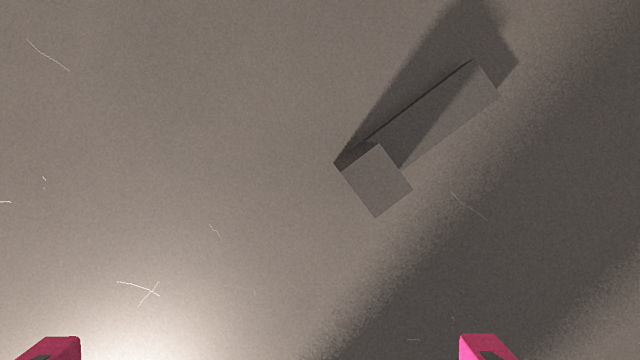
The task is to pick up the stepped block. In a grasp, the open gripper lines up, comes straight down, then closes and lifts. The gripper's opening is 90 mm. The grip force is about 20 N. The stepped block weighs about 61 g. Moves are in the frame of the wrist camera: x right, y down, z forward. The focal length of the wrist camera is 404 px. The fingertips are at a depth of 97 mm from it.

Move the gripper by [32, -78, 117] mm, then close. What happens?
The fingers miss it, and close on air.

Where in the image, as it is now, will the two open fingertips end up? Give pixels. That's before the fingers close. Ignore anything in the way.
[273, 109] and [443, 109]

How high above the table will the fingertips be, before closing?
25 mm
